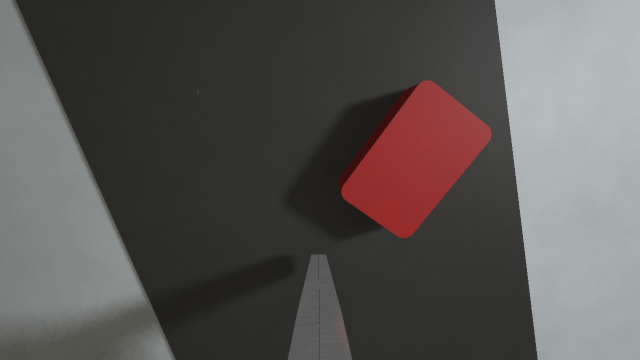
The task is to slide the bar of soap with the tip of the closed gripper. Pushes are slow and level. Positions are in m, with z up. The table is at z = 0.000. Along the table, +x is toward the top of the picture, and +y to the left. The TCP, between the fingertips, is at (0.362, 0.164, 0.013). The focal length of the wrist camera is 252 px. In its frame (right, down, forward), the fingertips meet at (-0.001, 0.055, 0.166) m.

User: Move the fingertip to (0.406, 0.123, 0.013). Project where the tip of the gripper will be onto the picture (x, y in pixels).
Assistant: (383, 198)

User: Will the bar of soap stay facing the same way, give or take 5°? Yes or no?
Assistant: Yes
